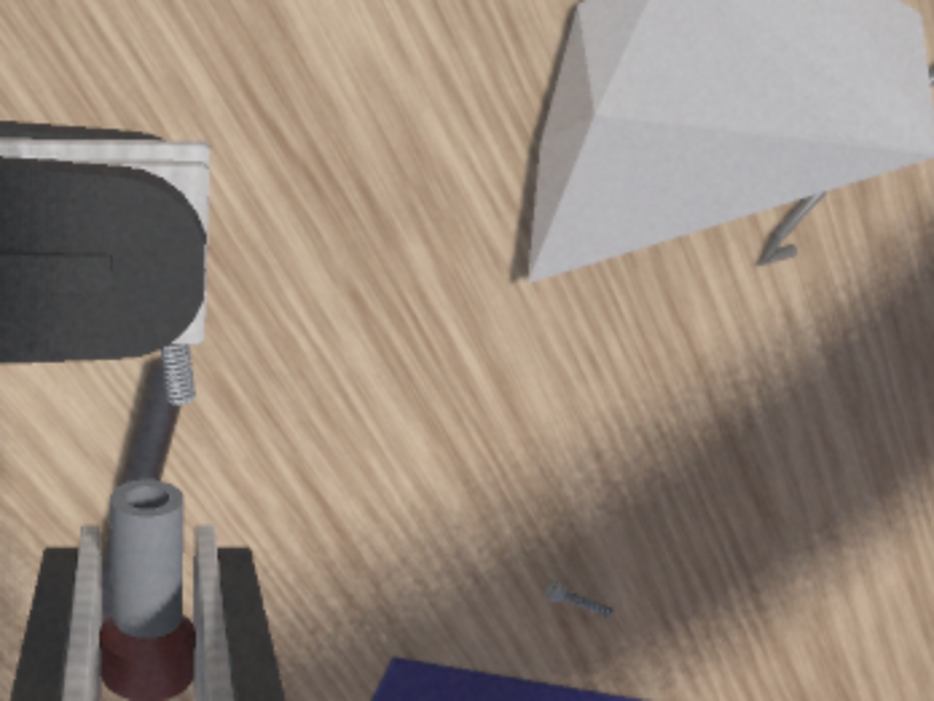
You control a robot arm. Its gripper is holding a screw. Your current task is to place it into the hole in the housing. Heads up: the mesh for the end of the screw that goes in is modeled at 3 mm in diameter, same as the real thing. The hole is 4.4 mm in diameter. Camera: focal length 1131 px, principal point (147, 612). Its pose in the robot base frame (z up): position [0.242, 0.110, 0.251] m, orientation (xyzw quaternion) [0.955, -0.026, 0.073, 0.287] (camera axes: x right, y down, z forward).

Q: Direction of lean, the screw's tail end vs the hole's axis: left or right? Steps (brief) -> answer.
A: Tip at (181, 398)
10 mm back along its center line: (169, 305)
If it were straight, that would be at (183, 301)
The difference has a component of 13.4 px left
At about 10.47 px/mm, that's 13.4 / 10.47 = 1.3 mm
Its tail end leans asin(1.3 / 10) = 7° that way, so its tip points right
Final answer: left

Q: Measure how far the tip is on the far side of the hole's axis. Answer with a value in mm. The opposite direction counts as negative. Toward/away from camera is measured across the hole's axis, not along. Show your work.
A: Tip at (181, 398), hole at (147, 497)
Gap along the axis ≈ 7.1 mm
Pushed straight in, it lands at (180, 460)
Its miss has a component of 37.4 px to the far side
Scale that way ≈ 4.78 px/mm
Offset = 37.4 / 4.78 = 7.8 mm
Final answer: 7.8

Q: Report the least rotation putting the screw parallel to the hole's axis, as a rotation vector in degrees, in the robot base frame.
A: [-3, 0, -8]

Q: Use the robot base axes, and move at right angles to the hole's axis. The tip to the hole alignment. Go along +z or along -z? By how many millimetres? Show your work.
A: Move right ≈ -3.4 mm, along [0.99, -0.01, 0.17]
Move to the far side ≈ -7.8 mm, along [0.17, 0.04, -0.98]
z: -3.4 × 0.17 + -7.8 × -0.98 = 7.1 mm
Final answer: +z, 7.1 mm

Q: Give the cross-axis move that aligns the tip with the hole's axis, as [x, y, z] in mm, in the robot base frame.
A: [-4.7, -0.3, 7.1]

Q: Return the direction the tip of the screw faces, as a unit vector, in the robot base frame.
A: [0.14, -0.99, -0.09]
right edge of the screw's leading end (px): (196, 396)
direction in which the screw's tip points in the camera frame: [0.13, 0.76, 0.64]
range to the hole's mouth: 11.3 cm
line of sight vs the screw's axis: 61 degrees
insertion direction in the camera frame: [0.00, 0.81, 0.58]
